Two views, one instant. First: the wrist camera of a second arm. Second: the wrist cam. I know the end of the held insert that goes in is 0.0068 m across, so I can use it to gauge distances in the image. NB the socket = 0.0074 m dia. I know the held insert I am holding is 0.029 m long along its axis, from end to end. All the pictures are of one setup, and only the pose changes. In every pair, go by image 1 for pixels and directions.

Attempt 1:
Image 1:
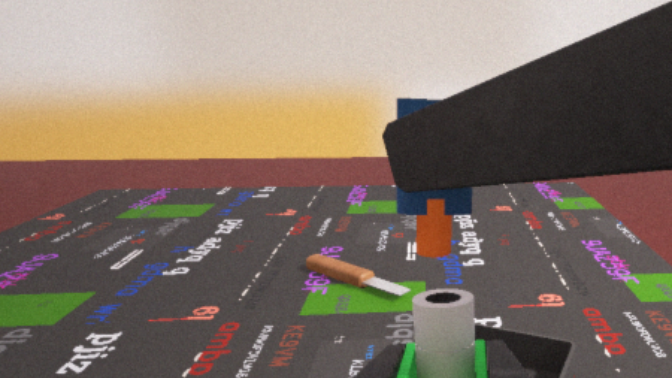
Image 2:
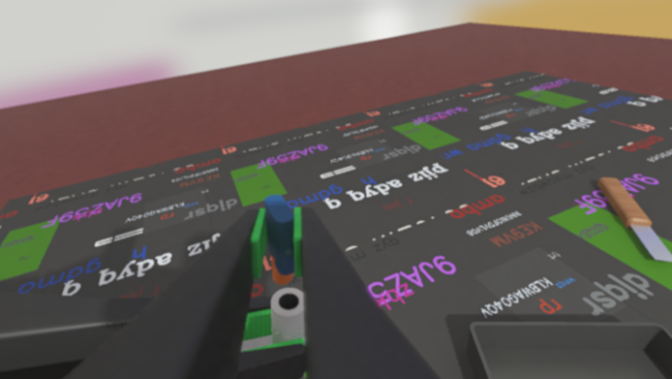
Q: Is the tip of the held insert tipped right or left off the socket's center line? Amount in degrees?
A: left, 4 deg

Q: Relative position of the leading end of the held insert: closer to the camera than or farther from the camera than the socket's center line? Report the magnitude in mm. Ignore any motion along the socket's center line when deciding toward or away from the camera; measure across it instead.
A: closer, 2 mm

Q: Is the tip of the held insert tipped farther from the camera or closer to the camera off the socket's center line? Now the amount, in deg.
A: farther, 3 deg

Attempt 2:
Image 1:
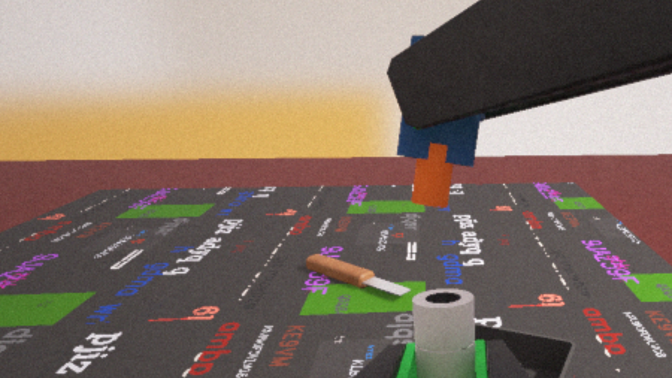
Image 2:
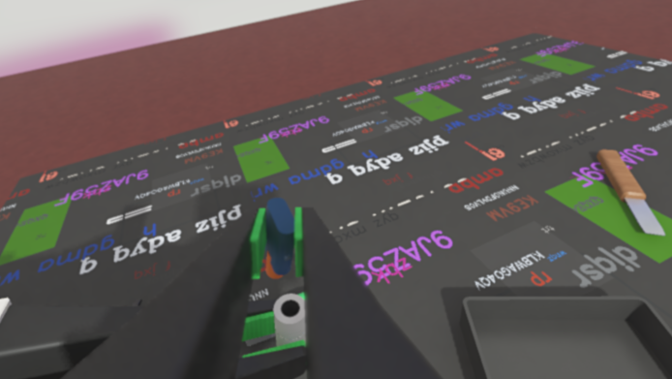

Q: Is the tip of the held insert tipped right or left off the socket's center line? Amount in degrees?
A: left, 11 deg

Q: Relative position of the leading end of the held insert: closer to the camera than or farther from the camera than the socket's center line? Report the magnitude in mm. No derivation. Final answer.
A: closer, 4 mm

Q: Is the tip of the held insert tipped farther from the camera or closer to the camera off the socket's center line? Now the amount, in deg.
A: closer, 4 deg

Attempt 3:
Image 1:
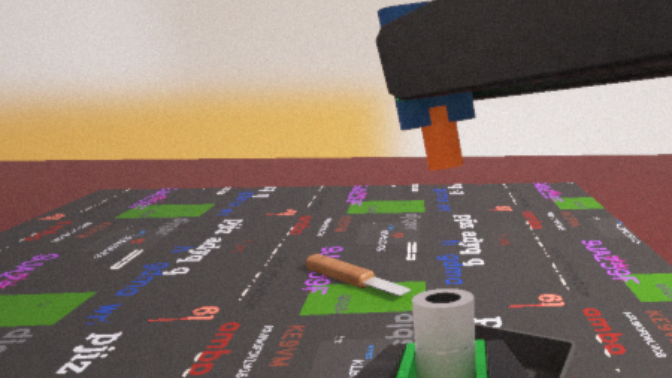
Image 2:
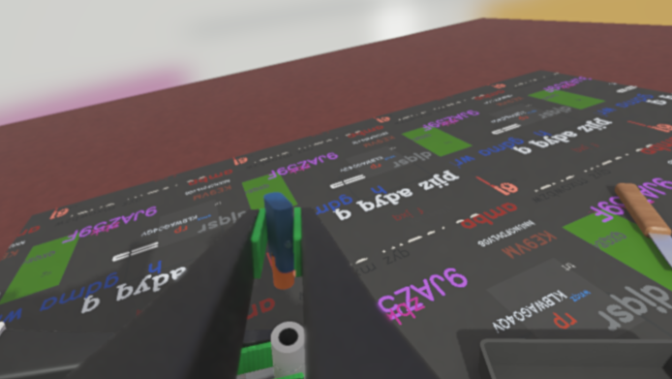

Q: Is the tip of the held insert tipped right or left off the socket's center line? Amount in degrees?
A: right, 8 deg

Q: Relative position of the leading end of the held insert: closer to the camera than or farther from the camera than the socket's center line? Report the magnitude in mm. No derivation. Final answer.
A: closer, 1 mm

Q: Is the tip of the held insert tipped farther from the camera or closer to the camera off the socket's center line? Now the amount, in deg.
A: closer, 1 deg

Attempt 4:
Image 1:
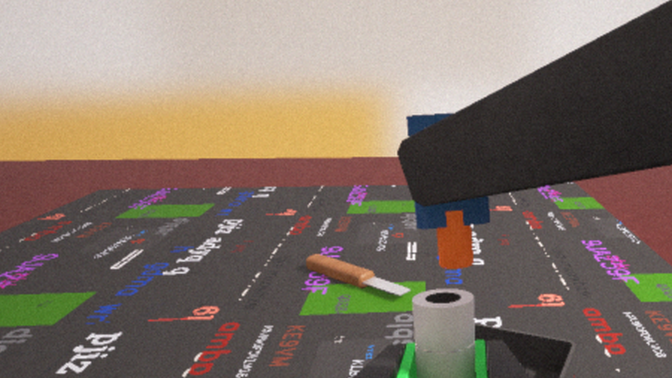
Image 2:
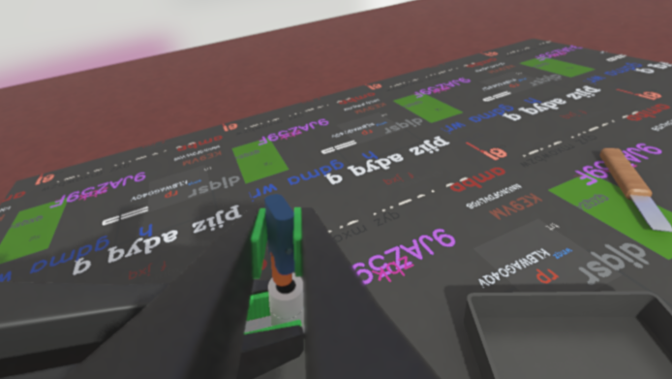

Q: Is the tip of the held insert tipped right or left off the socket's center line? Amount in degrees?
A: right, 2 deg

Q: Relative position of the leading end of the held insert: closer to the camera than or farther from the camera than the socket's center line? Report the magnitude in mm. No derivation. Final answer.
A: closer, 2 mm

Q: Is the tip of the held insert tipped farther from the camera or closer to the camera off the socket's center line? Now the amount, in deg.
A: closer, 1 deg
